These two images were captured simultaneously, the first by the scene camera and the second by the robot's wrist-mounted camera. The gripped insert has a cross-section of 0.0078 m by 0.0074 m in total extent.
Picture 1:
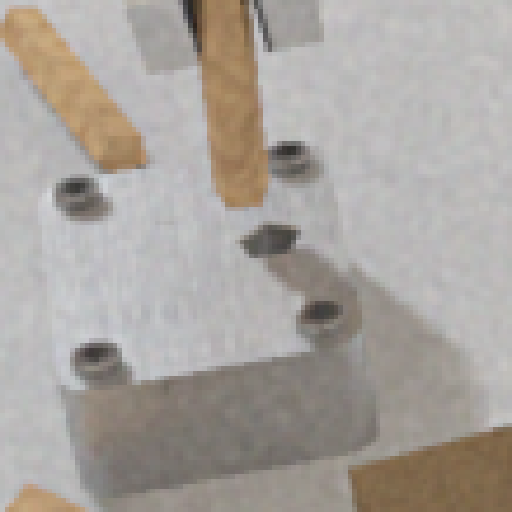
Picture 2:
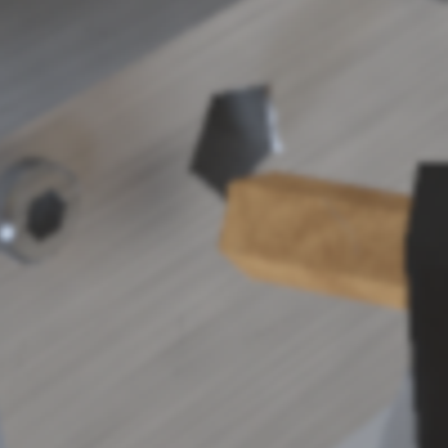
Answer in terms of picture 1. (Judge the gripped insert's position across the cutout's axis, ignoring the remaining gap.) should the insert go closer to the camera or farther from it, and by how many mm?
closer to the camera, 5 mm
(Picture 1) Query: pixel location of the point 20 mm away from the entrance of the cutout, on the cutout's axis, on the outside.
(248, 119)
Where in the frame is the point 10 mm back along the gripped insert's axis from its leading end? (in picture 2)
(366, 244)
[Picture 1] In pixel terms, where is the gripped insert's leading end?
(242, 195)
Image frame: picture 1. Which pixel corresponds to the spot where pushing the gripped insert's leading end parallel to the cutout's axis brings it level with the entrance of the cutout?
(248, 224)
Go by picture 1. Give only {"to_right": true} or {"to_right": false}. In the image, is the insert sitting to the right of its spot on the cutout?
{"to_right": false}
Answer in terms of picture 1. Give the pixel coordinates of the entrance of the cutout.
(269, 239)
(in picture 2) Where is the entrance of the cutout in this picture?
(236, 141)
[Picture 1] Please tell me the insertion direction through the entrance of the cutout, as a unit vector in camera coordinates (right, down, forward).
[0.03, 0.83, 0.55]
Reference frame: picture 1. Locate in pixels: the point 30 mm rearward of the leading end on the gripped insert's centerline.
(224, 31)
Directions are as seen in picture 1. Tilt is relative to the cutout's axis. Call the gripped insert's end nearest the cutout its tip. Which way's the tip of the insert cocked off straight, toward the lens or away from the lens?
Away
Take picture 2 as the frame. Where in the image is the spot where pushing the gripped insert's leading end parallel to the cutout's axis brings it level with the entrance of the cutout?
(194, 201)
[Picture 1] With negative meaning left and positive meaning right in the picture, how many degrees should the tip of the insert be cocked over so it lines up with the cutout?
3°
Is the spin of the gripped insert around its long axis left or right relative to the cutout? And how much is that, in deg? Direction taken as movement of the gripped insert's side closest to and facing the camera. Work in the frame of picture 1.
left, 1°
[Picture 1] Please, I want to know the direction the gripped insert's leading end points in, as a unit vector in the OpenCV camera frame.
[-0.06, 0.74, 0.67]
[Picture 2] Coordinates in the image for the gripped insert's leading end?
(245, 221)
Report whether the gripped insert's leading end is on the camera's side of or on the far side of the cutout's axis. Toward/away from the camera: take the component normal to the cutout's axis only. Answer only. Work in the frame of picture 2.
camera's side
